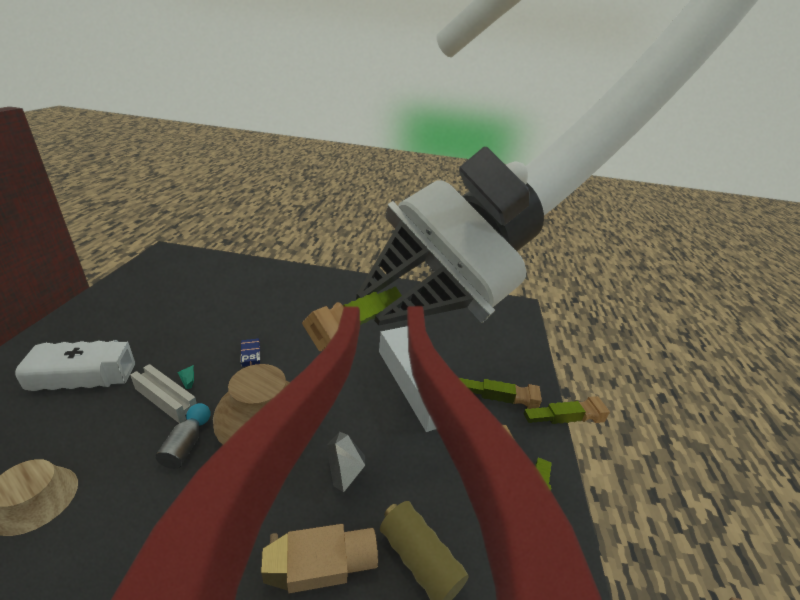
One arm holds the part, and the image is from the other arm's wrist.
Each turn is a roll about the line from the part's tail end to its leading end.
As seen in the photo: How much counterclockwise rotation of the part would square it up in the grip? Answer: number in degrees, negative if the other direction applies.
10
